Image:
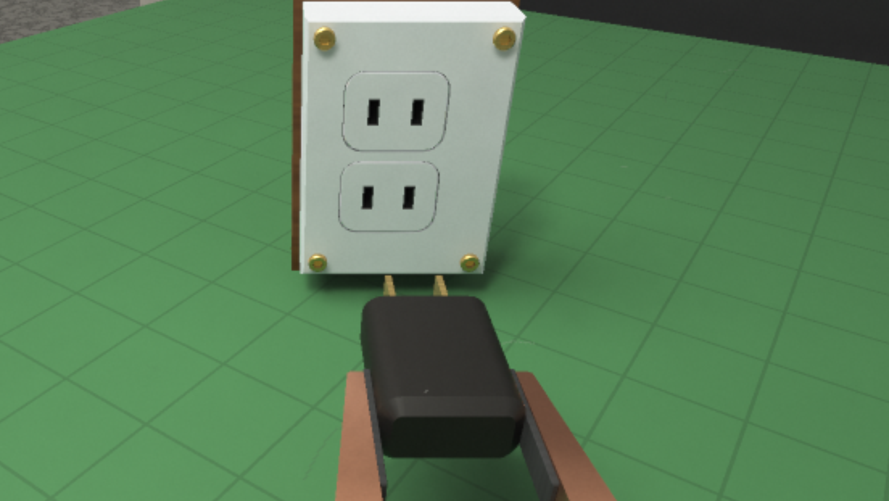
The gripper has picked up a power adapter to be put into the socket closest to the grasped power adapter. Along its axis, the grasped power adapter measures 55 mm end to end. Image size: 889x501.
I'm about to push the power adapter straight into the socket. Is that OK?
Yes. It's lined up and straight, so slide it straight in.
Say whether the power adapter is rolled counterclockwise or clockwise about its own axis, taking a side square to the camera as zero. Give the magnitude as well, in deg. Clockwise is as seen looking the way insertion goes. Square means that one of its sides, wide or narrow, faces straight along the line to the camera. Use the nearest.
clockwise, 17°
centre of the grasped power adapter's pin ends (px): (411, 284)
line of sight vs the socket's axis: 27°
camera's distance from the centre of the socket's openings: 24.6 cm
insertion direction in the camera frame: [0.00, -0.55, 0.84]
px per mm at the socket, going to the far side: 2.9
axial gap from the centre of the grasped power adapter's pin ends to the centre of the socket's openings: 50.8 mm
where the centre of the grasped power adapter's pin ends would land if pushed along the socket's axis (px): (388, 196)
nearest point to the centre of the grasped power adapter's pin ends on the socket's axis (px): (411, 286)
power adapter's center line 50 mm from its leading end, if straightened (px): (447, 418)
